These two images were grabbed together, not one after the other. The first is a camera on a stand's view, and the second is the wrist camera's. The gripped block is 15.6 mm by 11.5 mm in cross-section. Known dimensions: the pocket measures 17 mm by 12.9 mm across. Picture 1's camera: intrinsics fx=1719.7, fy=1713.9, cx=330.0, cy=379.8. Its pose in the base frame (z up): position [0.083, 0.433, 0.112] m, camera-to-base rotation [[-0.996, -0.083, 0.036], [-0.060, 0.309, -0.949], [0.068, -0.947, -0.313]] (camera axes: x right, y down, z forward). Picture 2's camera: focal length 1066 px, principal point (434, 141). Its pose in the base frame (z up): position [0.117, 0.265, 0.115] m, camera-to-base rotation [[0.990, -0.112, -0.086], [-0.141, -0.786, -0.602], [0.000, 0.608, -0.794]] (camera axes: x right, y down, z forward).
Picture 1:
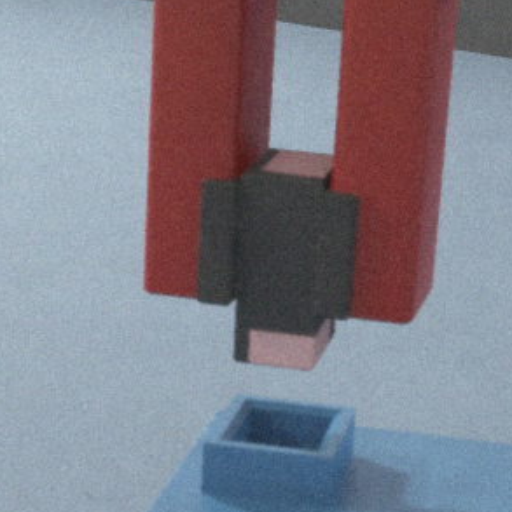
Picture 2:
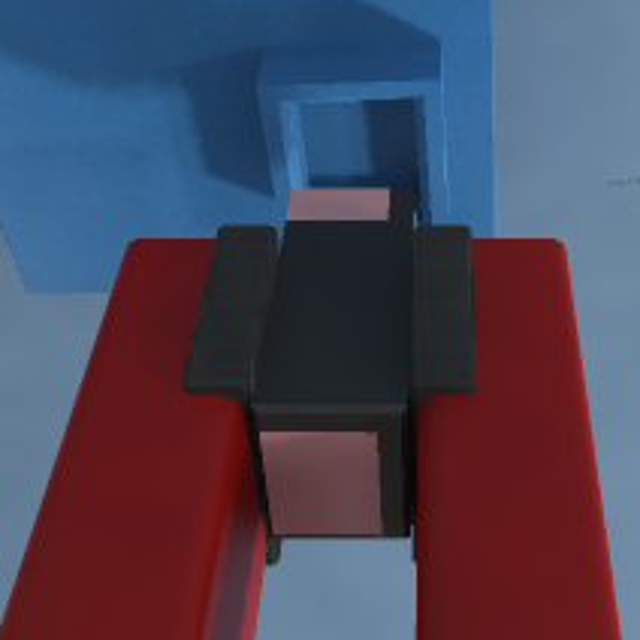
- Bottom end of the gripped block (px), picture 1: (285, 349)
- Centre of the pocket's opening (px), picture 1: (282, 424)
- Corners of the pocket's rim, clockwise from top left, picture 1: (251, 401), (334, 411), (316, 448), (227, 438)
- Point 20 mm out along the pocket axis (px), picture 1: (290, 293)
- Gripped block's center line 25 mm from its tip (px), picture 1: (293, 183)
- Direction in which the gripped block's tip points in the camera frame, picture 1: [-0.06, 0.93, 0.37]
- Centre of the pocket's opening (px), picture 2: (358, 171)
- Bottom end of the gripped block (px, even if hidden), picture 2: (356, 248)
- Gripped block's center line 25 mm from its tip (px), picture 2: (336, 449)
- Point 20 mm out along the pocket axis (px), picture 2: (345, 307)
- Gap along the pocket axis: 11 mm
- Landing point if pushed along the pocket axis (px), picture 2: (362, 176)
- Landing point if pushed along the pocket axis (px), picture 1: (280, 422)
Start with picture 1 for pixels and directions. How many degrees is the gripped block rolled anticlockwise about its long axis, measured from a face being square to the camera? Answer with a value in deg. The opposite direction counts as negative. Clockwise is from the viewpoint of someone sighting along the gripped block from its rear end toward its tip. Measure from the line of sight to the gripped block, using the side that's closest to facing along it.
-12
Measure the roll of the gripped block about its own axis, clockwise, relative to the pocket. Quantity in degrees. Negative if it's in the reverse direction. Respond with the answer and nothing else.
+3
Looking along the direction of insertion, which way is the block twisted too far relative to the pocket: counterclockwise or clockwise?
clockwise
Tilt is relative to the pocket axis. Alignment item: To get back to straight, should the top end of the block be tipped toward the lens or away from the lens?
The top end should be tipped 4° away from the lens.
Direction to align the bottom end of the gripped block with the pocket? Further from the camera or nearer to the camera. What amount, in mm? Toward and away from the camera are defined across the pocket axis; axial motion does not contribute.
Nearer, 1 mm
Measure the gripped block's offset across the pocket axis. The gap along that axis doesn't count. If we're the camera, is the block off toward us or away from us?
away from us
